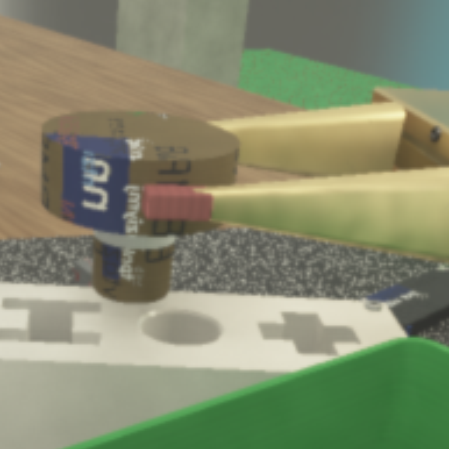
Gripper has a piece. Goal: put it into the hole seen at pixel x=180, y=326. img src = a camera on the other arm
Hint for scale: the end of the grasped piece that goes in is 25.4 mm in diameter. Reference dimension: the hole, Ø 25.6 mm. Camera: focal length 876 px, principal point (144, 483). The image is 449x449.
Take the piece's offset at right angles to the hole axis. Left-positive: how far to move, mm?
-17.0 mm

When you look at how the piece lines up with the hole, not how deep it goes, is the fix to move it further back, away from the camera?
No

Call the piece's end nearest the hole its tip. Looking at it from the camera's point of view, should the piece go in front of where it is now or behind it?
front

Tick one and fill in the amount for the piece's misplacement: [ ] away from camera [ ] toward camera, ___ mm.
Away from camera, 10.6 mm
